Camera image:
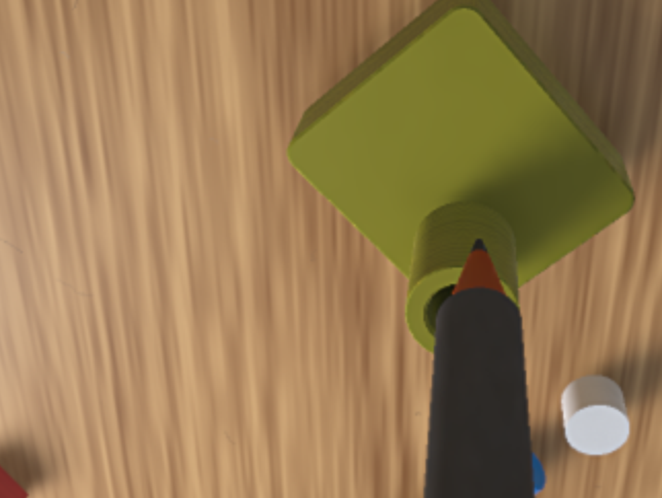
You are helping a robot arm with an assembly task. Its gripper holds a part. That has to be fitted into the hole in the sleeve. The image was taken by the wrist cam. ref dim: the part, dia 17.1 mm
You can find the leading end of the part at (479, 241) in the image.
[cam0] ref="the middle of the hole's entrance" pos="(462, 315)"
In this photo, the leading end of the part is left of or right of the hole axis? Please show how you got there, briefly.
Leading end at (479, 241), hole at (462, 315)
Gap along the axis ≈ 7.2 mm
Pushed straight in, it lands at (479, 226)
Its miss has a component of 15.0 px right
Scale that way ≈ 4.11 px/mm
Offset = 15.0 / 4.11 = 3.6 mm
Answer: right
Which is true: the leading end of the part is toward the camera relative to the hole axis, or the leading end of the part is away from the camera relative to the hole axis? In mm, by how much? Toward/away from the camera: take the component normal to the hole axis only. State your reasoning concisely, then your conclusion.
Leading end at (479, 241), hole at (462, 315)
Gap along the axis ≈ 7.2 mm
Pushed straight in, it lands at (479, 226)
Its miss has a component of 89.2 px toward the camera
Scale that way ≈ 3.5 px/mm
Offset = 89.2 / 3.5 = 25.5 mm
Answer: toward, 25.5 mm
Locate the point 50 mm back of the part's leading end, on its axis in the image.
(479, 382)
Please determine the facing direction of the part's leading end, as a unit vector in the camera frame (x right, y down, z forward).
[0.00, -0.44, 0.90]
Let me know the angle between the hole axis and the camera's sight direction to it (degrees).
35 degrees
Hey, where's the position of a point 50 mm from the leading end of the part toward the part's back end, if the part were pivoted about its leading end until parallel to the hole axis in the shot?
(479, 382)
